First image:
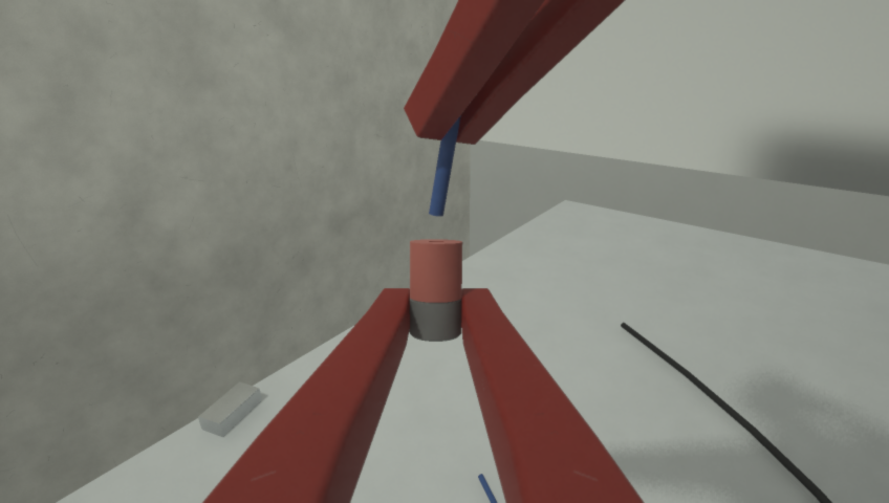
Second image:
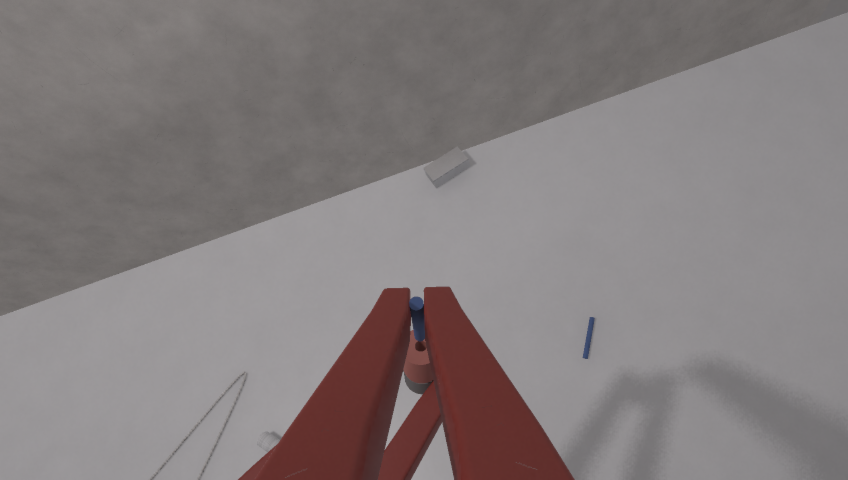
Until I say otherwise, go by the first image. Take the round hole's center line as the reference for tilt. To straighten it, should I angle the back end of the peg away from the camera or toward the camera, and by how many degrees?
Away from the camera, 11 degrees

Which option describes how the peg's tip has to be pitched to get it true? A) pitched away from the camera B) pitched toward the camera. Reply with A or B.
B

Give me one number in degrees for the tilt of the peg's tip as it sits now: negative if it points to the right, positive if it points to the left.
+9°

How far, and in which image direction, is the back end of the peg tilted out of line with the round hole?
9° to the right

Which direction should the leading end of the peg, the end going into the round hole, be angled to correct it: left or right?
right
